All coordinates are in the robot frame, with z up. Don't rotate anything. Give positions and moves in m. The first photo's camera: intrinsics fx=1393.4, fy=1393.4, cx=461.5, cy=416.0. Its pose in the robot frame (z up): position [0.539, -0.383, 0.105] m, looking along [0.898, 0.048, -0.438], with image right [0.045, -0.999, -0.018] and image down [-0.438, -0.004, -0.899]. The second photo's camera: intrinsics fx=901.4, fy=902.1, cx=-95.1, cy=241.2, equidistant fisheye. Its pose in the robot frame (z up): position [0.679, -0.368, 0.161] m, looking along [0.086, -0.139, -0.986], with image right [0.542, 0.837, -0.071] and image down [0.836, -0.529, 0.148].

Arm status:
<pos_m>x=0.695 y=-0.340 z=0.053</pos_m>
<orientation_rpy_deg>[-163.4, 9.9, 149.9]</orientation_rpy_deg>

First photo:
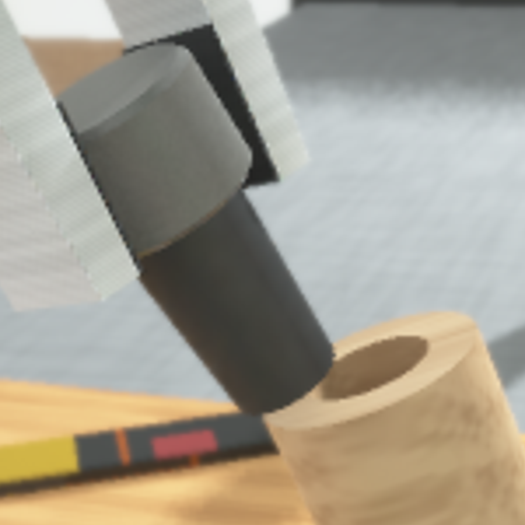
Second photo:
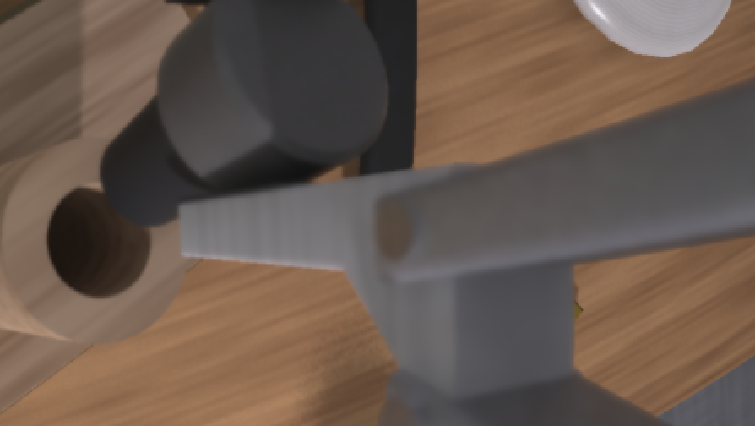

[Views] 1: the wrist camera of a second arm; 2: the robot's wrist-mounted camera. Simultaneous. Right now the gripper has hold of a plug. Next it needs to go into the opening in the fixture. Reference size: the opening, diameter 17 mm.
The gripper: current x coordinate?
0.695
